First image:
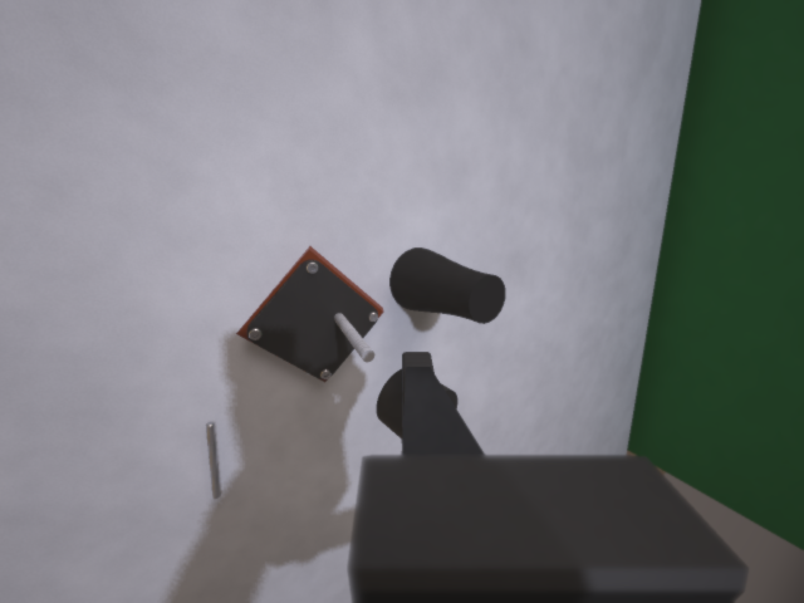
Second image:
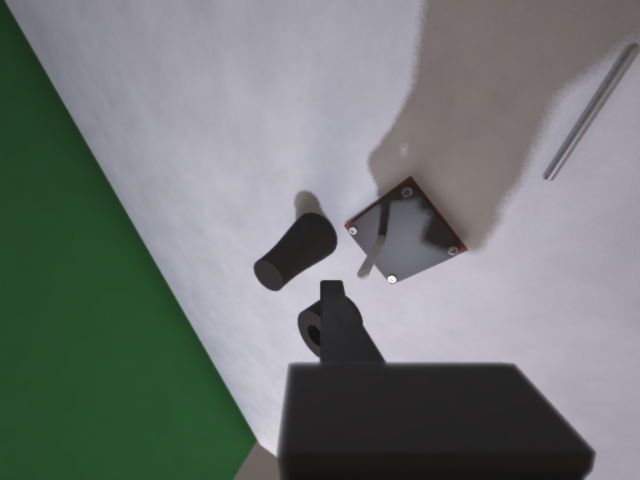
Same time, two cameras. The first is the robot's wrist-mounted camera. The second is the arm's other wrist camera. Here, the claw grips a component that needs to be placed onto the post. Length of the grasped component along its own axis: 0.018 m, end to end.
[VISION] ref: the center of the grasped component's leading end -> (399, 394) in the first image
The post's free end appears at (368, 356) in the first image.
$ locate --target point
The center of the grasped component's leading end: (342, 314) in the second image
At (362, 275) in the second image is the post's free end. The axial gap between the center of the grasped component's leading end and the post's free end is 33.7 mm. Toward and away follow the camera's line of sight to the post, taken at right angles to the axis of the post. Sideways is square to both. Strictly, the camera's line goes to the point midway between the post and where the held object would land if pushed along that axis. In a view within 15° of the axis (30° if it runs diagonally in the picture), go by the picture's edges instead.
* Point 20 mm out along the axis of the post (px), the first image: (384, 377)
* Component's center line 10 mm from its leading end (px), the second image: (328, 325)
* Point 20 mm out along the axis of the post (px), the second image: (351, 295)
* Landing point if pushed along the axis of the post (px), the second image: (362, 276)
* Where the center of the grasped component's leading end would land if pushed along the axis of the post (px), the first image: (368, 354)

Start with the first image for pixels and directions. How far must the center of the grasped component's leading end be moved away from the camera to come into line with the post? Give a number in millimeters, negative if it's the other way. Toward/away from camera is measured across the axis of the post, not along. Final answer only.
0.7

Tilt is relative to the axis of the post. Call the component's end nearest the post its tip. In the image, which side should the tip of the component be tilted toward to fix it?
Right

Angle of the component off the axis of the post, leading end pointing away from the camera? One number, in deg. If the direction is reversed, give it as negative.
-12
